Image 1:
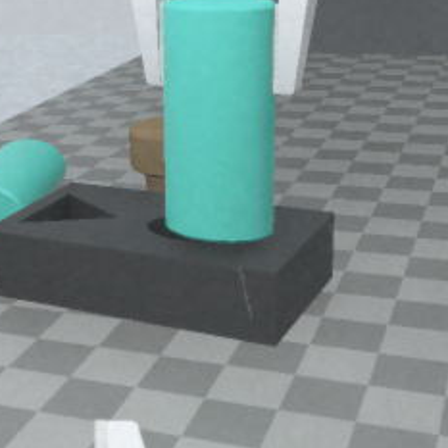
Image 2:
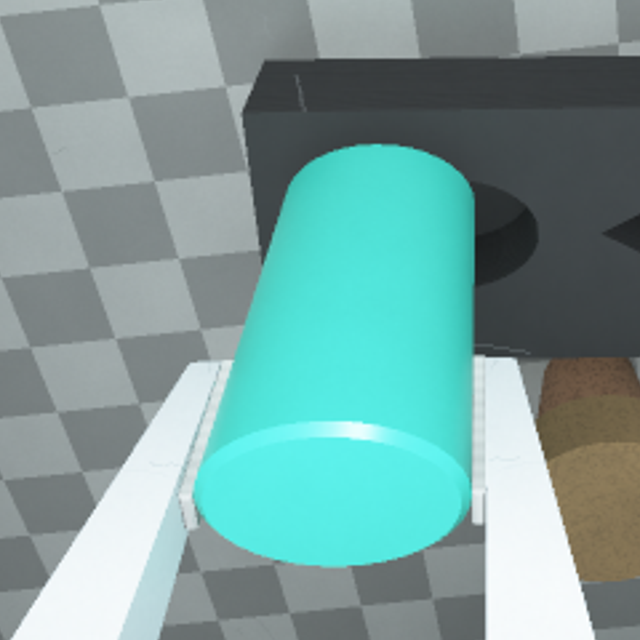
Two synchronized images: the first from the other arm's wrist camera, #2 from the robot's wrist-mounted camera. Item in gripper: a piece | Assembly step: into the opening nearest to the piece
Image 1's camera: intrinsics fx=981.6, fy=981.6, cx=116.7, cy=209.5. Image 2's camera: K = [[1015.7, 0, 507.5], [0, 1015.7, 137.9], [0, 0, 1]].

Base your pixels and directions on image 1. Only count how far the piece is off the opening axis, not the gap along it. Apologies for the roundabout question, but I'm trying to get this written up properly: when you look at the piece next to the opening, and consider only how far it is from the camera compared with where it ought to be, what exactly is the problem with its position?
It's too close to the camera
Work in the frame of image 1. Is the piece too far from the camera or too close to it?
Too close to the camera, by 14 mm.
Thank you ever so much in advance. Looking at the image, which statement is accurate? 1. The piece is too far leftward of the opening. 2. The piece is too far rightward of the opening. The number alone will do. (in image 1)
2
